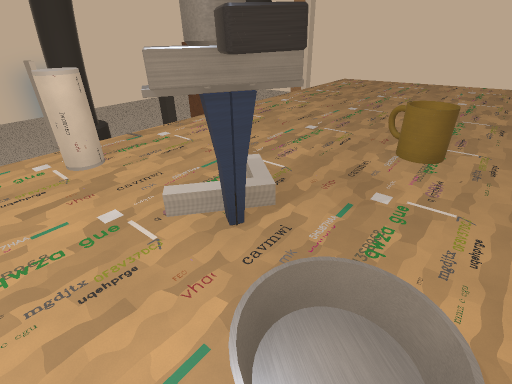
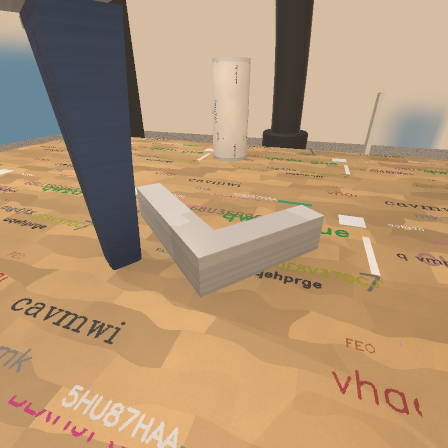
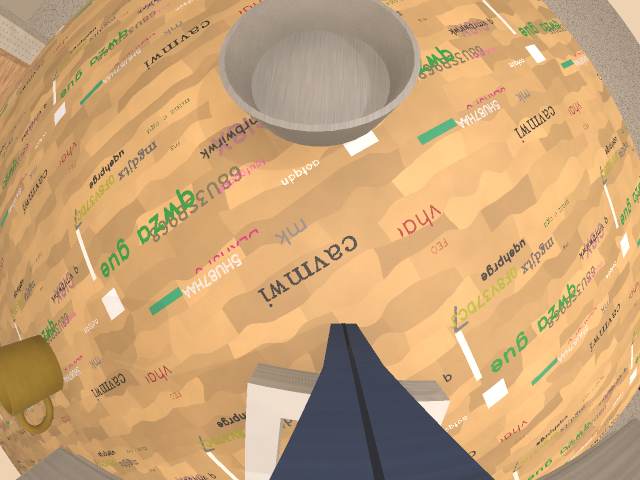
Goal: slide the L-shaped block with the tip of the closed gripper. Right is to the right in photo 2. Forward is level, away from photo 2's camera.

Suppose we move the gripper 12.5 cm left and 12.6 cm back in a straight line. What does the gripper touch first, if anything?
The pan
